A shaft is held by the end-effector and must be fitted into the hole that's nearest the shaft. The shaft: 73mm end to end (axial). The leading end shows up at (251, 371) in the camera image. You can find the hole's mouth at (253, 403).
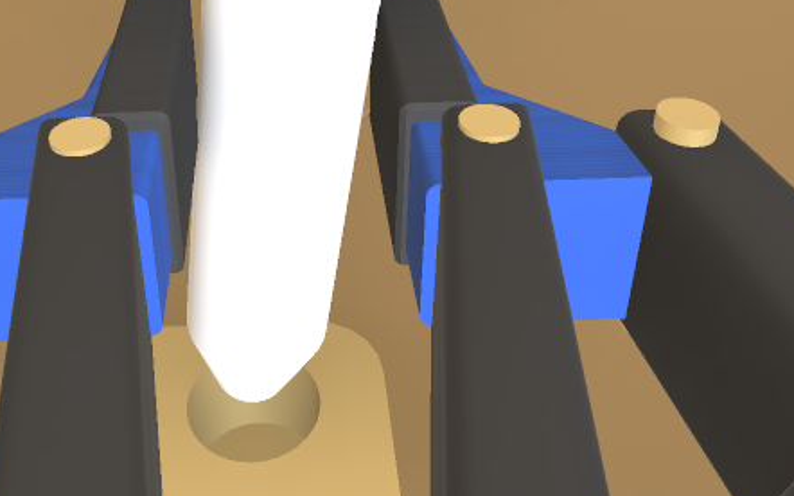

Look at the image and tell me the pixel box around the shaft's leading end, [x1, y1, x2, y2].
[216, 343, 285, 401]
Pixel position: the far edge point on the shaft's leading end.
(249, 343)
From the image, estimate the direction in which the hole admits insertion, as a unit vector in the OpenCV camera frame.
[0.02, 0.87, 0.48]
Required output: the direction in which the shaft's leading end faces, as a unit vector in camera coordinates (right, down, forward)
[-0.10, 0.84, 0.53]
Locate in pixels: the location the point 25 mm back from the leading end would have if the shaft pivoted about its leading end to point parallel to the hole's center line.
(242, 226)
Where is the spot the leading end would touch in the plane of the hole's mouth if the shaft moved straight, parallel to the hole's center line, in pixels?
(253, 402)
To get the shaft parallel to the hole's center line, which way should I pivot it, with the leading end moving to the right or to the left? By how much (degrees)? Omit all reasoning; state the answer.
6° right
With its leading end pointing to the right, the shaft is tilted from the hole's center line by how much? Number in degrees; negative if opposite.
-6
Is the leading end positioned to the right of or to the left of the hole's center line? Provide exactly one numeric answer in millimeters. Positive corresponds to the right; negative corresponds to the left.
0
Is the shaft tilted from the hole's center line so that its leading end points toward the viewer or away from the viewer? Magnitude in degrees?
4° away
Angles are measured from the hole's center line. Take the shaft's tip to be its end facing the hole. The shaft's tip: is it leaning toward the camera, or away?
away
